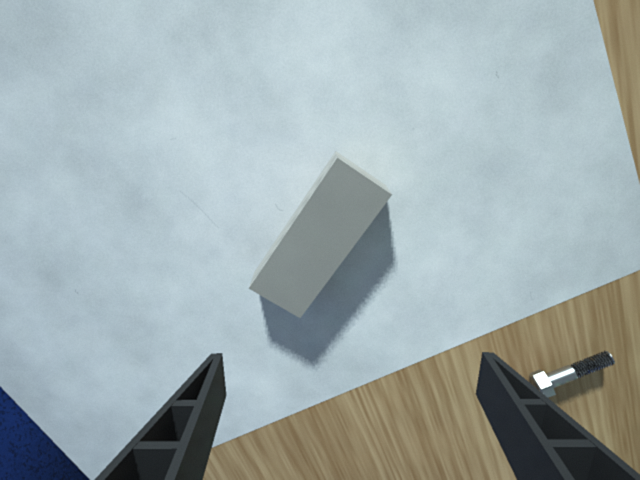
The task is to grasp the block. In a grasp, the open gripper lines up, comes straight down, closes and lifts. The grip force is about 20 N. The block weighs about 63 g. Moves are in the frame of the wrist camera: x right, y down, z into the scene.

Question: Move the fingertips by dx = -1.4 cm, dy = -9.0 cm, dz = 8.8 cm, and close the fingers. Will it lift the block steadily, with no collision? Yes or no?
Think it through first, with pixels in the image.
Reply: Open fingertips: (236, 146) and (387, 146)
Their height above the table: 1.4 cm
Way in: clear.
The fingers overlap it by 0.8 cm from their tips.
They only catch its edge, so the first finger pushes it aside.
Answer: No

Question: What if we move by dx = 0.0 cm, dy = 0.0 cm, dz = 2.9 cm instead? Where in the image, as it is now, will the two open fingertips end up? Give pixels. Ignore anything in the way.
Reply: (242, 349) and (449, 349)

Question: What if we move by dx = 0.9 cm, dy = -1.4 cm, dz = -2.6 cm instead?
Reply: (238, 352) and (554, 350)

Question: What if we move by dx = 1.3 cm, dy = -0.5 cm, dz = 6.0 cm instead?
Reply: (282, 320) and (456, 319)

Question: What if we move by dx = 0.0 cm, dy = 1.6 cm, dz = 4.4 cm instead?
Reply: (248, 378) and (438, 378)

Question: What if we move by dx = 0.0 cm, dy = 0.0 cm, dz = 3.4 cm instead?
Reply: (244, 346) and (445, 345)

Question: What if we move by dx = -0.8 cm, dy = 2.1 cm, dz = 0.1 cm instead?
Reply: (200, 440) and (453, 439)

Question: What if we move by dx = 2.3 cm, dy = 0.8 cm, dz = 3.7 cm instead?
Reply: (304, 366) and (502, 365)

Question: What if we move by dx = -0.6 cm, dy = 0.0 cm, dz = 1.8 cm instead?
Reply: (220, 358) and (443, 357)
